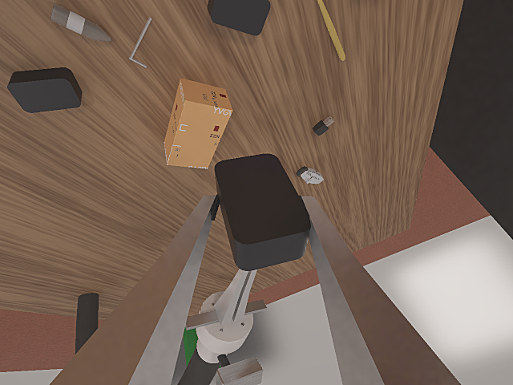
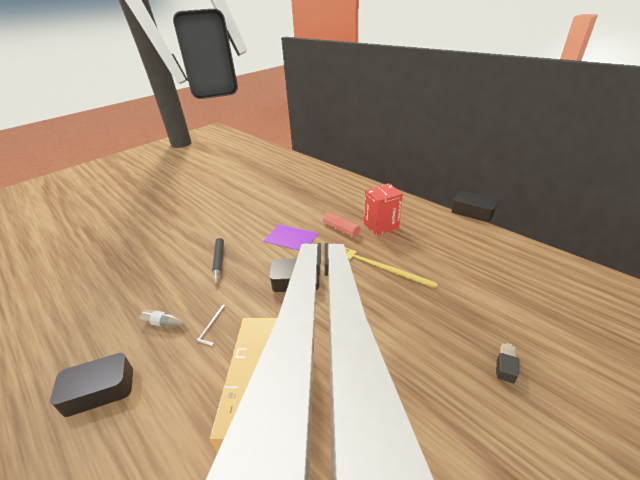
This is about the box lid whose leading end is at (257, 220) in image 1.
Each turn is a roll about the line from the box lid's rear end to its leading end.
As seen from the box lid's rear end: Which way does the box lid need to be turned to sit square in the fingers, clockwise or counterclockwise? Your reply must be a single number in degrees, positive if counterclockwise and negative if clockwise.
-17
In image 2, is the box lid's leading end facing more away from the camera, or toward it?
Toward
